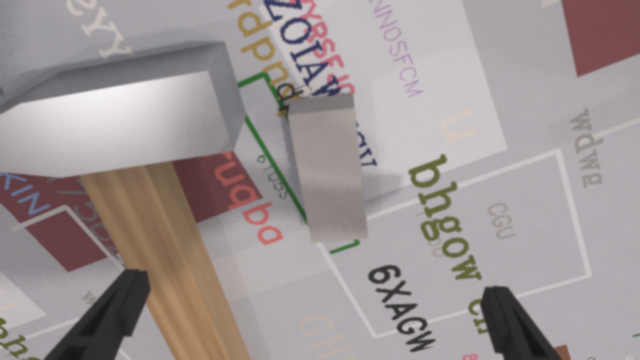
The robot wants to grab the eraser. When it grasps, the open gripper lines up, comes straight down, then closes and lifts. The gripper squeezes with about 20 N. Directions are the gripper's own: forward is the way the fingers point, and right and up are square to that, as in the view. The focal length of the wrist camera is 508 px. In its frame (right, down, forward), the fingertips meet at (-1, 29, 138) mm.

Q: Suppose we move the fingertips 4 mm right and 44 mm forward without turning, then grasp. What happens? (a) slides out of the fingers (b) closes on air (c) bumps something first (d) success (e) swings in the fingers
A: b

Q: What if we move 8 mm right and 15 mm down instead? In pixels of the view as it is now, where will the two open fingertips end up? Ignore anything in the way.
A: (183, 319) and (496, 334)

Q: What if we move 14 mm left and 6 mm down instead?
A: (102, 294) and (426, 309)

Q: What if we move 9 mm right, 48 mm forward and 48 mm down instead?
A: (227, 283) and (451, 294)

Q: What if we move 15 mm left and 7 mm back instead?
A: (86, 295) and (432, 311)

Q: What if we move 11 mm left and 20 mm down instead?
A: (123, 328) and (430, 342)

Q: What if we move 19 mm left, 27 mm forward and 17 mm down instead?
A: (126, 258) and (395, 270)
